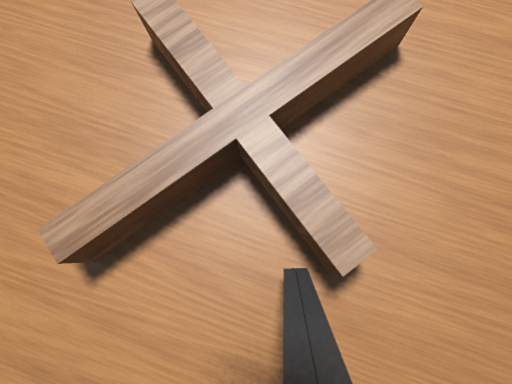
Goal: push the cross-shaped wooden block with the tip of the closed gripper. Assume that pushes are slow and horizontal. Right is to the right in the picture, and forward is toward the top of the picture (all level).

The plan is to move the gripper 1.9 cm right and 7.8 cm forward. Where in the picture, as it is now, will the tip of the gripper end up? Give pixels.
[335, 90]

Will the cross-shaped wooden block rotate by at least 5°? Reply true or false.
true

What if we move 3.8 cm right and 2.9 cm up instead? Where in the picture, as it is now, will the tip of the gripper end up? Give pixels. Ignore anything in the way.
[437, 288]

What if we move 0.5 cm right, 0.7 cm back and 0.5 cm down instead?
[307, 296]

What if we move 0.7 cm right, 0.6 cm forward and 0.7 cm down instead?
[310, 262]

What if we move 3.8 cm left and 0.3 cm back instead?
[195, 285]

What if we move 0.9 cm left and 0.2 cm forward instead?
[270, 274]
